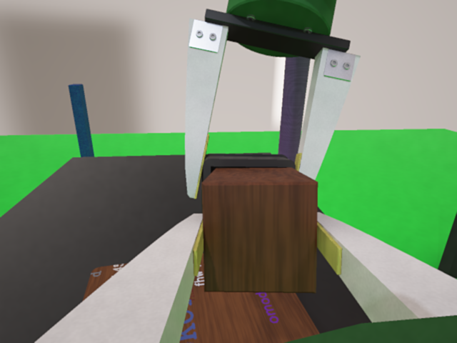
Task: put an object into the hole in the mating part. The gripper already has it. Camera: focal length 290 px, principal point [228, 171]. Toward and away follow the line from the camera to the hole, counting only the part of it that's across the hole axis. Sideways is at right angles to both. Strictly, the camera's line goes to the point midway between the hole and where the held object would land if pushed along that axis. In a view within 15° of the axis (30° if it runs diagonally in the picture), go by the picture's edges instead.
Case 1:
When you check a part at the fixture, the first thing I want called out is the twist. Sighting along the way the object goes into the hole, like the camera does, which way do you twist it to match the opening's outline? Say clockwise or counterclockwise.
clockwise
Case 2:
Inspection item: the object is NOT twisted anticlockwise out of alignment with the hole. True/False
False
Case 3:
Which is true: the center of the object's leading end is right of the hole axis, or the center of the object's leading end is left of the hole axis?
Right
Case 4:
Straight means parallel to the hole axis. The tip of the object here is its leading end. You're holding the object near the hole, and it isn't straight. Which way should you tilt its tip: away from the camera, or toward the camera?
toward
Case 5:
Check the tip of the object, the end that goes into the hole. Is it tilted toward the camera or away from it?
Away from it
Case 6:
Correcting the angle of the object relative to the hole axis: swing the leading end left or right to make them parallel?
Left
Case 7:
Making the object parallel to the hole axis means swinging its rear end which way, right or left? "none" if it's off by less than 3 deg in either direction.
Right
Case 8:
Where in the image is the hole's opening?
[248, 204]
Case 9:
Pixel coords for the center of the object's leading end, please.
[253, 205]
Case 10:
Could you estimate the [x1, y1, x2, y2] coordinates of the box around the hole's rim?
[210, 166, 288, 241]
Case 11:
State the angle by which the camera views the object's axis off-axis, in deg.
13
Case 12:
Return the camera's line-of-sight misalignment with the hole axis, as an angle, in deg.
15
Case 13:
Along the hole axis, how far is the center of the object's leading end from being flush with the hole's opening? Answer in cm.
0.3 cm
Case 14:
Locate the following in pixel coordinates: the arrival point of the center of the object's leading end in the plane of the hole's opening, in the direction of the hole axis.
[253, 203]
